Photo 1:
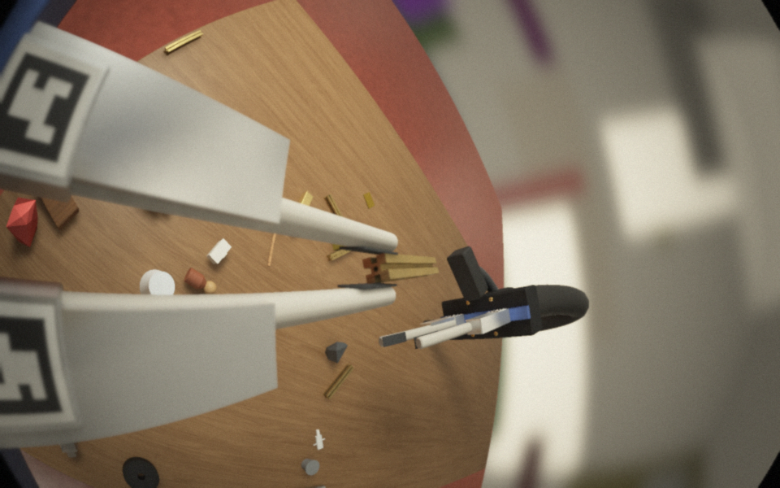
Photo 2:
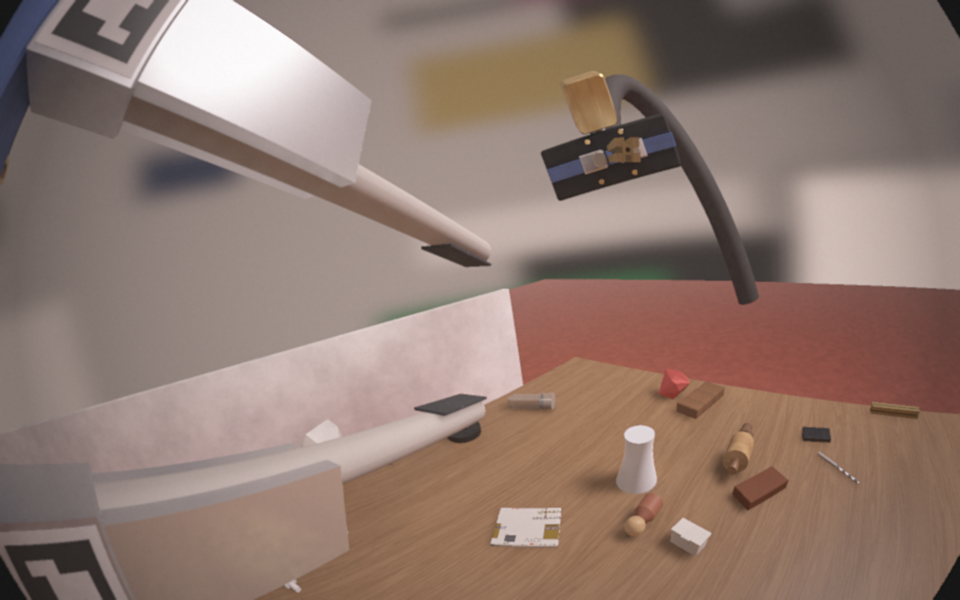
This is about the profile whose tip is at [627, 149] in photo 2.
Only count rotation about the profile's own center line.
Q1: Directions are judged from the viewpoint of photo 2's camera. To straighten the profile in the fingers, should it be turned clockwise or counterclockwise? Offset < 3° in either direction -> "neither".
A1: counterclockwise
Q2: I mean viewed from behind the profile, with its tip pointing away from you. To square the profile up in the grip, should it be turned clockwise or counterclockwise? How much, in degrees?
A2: clockwise, 16°
